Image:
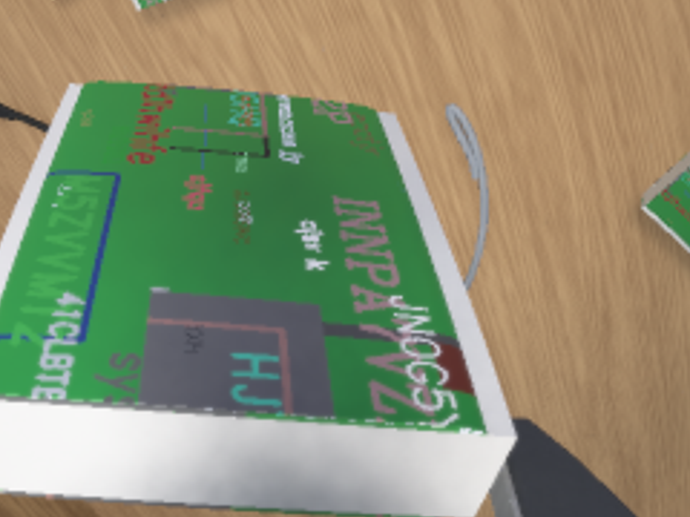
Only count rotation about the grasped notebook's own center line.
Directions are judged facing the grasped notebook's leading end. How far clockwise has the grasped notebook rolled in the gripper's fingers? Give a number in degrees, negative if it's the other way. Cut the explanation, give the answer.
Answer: -6
